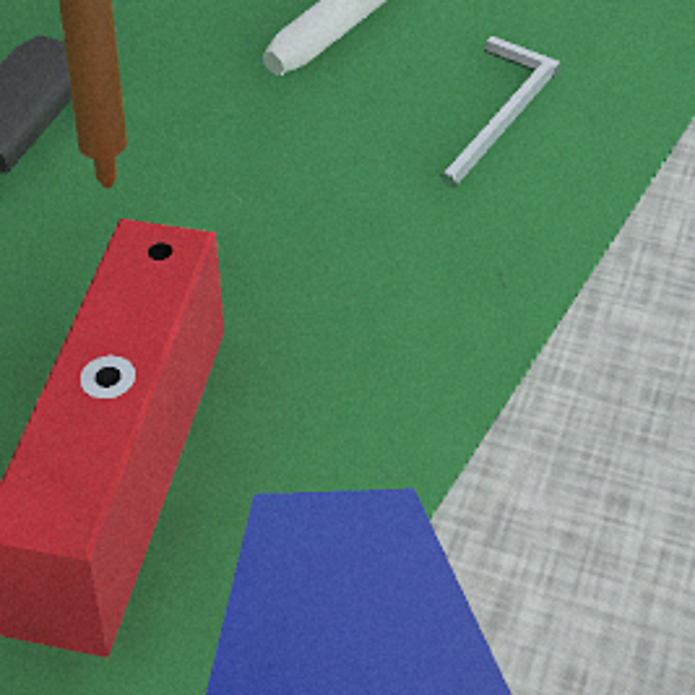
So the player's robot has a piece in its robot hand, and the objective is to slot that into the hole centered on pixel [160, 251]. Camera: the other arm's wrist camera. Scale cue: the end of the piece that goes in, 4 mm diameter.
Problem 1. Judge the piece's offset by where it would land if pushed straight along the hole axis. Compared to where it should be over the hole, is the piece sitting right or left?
left
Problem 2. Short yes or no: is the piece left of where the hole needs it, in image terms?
Yes
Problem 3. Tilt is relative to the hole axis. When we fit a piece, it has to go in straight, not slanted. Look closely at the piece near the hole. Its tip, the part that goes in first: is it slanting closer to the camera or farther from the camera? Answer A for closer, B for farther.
A
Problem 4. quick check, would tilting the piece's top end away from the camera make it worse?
yes
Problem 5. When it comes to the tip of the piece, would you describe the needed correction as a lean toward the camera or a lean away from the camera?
Away
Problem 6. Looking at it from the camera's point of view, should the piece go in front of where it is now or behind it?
front
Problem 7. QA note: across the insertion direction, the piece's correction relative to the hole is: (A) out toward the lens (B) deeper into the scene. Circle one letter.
A
